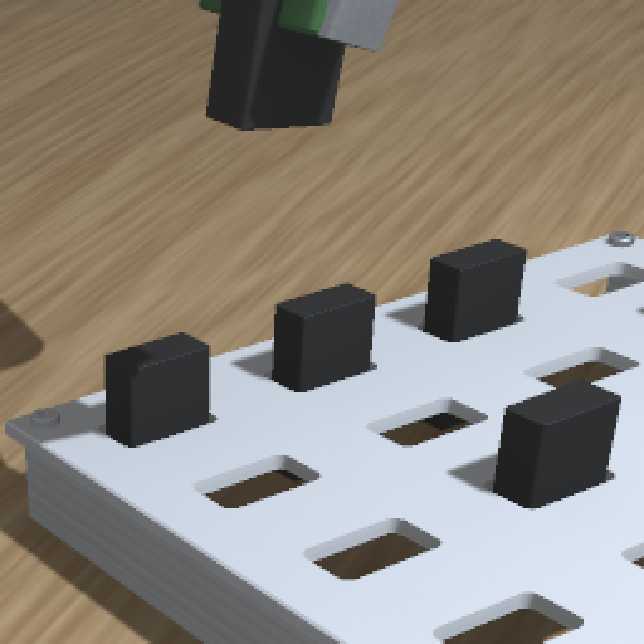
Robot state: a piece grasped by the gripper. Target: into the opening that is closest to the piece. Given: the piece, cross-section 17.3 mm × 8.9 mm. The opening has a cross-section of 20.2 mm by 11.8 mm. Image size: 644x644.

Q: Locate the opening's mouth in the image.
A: (256, 481)
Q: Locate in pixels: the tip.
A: (268, 120)
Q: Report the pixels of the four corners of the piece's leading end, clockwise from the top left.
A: (203, 116), (293, 110), (332, 124), (242, 131)
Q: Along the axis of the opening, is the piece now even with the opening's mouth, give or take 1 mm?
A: no
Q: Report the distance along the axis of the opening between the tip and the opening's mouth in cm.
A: 5.59 cm
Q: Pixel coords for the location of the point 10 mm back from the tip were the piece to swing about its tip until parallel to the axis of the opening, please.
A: (271, 43)
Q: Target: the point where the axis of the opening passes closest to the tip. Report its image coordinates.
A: (271, 121)
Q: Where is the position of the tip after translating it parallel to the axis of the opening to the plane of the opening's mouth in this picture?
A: (254, 478)
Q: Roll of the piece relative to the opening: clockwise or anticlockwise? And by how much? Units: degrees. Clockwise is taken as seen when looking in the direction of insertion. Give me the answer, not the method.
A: anticlockwise, 2°
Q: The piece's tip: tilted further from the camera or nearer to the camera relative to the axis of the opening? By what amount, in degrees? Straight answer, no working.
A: nearer, 3°
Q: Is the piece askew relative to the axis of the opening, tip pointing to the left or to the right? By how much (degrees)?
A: left, 8°
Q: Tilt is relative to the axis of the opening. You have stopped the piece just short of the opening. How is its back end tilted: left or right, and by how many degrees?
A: Right, 8°
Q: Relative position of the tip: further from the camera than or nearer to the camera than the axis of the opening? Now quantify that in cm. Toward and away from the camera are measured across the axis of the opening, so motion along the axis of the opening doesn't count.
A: further, 0.09 cm
